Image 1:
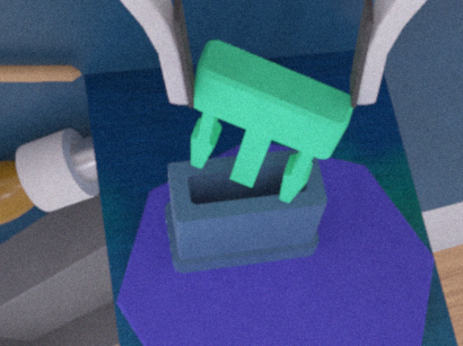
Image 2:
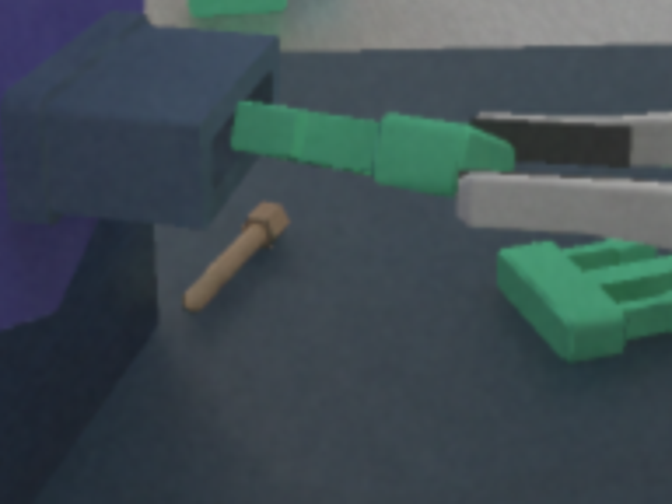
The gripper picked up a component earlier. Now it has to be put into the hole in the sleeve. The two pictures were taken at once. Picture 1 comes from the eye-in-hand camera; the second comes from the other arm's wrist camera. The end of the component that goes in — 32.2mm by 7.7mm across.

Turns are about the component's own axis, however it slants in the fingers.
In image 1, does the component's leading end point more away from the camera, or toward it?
away
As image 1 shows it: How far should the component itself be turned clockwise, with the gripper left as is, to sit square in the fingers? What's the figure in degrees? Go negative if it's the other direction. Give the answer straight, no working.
-17
